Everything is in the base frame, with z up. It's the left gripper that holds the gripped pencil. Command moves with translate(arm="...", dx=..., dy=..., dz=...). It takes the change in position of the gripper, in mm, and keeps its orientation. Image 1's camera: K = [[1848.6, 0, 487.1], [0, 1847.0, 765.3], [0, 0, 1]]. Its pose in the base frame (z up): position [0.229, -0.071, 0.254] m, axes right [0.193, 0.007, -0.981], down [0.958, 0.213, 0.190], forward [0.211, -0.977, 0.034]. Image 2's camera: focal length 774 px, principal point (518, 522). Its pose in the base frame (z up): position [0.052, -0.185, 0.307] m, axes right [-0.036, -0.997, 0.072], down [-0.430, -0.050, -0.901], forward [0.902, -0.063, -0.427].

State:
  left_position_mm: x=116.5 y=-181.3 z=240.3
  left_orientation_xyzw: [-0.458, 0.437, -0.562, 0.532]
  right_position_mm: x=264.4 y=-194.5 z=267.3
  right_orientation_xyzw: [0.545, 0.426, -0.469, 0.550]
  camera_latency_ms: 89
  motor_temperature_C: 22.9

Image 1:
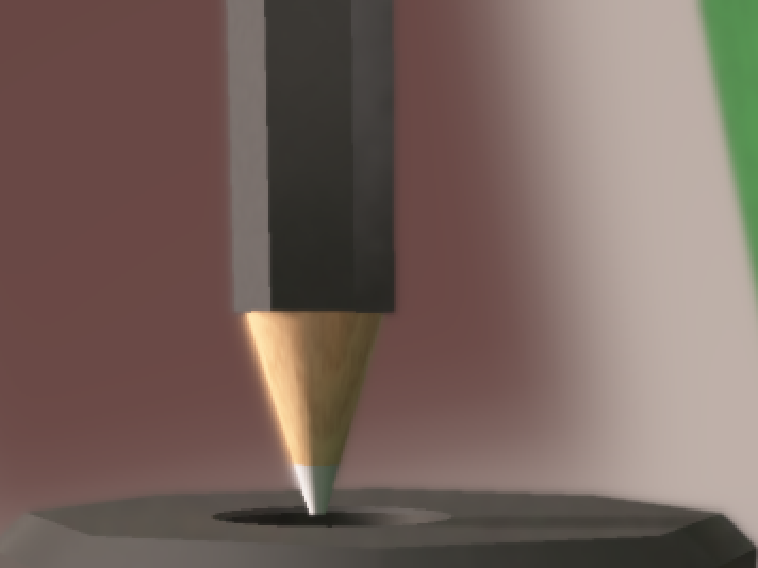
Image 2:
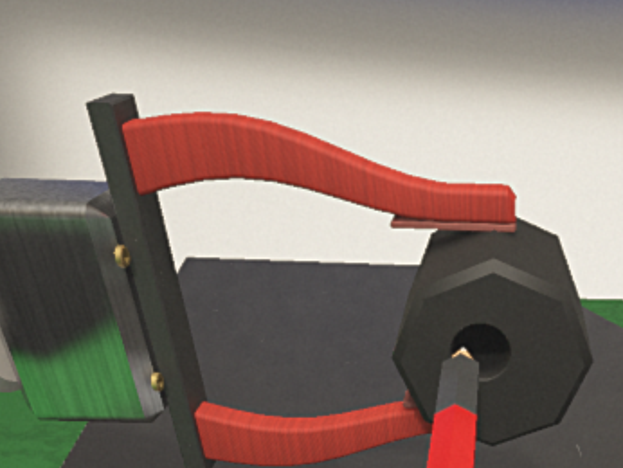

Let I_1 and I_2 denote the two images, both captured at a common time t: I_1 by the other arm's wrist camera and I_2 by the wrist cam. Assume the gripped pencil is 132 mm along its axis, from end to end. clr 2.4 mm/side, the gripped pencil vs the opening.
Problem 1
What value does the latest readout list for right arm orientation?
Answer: [0.545, 0.426, -0.469, 0.550]
